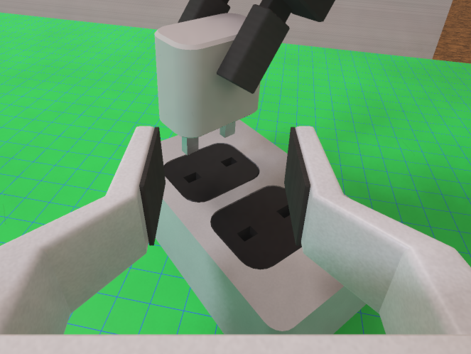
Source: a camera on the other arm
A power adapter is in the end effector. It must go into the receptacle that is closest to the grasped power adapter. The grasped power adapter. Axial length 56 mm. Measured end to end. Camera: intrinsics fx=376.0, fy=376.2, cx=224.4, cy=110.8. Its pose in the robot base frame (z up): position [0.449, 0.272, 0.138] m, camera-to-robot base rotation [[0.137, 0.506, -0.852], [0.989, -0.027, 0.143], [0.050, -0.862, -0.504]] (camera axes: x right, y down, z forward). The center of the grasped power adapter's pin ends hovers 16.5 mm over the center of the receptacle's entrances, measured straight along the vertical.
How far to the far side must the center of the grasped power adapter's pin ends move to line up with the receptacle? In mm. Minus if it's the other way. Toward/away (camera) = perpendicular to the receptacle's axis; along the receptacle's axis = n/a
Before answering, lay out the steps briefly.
Tip at [209, 142], receptacle at [211, 169]
Gap along the axis ≈ 16.5 mm
Pushed straight in, it lands at [208, 170]
Its miss has a component of 0.9 px to the near side
Scale that way ≈ 1.3 px/mm
Offset = 0.9 / 1.3 = 0.7 mm
Answer: 0.7

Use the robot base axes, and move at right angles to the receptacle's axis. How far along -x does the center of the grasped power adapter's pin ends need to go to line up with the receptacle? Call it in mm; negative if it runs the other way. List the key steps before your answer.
Move right ≈ 1.4 mm, along [0.13, 0.99, 0.00]
Move to the far side ≈ 0.7 mm, along [-0.99, 0.13, 0.00]
x: 1.4 × 0.13 + 0.7 × -0.99 = -0.5 mm
Answer: 0.5

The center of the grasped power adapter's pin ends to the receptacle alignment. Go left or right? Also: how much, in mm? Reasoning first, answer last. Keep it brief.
Tip at [209, 142], receptacle at [211, 169]
Gap along the axis ≈ 16.5 mm
Pushed straight in, it lands at [208, 170]
Its miss has a component of 2.8 px left
Scale that way ≈ 2.03 px/mm
Offset = 2.8 / 2.03 = 1.4 mm
Answer: Right, 1.4 mm

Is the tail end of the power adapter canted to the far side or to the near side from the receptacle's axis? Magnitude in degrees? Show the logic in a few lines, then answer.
If it were straight, the power adapter would be seen about 55° from end-on
It's seen about 54° from end-on
Its tail end leans 55 - 54 = 1° to the near side, so its tip points to the far side
Answer: Near side, 1°

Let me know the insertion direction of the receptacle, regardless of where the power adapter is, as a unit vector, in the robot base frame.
[0.00, 0.00, -1.00]

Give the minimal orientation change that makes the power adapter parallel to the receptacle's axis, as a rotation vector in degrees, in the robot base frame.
[-1, -1, 0]
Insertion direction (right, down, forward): [-0.05, 0.86, 0.50]
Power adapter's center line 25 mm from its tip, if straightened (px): [211, 95]
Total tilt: 1°
